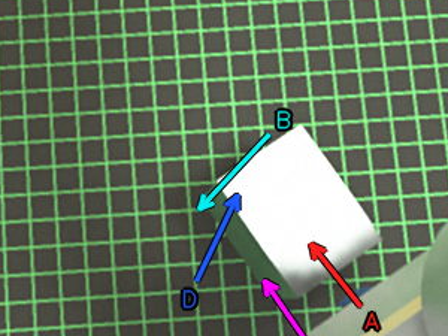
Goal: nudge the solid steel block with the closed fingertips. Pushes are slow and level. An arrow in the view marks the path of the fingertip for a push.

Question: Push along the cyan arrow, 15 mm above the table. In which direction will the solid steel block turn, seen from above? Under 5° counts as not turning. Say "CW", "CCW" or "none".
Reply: CCW
